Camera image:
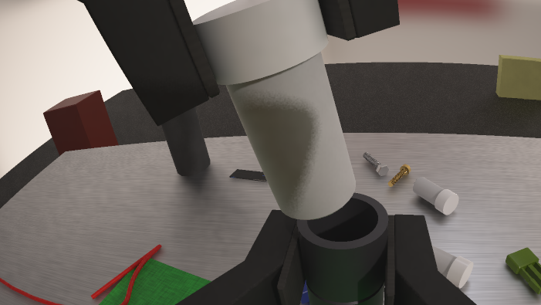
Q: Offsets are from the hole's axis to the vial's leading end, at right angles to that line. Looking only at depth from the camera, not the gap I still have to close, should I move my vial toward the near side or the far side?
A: Toward the far side.
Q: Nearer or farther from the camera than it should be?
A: nearer
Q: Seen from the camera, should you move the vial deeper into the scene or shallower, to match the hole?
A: Deeper
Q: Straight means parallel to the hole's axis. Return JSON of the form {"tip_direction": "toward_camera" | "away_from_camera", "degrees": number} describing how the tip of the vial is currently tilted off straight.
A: {"tip_direction": "away_from_camera", "degrees": 5}
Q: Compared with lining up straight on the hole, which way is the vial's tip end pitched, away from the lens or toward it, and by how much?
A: Away from the lens, 5°
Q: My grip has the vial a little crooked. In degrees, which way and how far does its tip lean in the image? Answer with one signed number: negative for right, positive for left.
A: -11°
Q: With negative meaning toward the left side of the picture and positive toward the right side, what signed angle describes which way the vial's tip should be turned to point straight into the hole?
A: -11°
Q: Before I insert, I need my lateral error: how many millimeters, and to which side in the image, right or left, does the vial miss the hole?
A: 6 mm, left
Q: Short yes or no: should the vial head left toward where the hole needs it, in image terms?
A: No
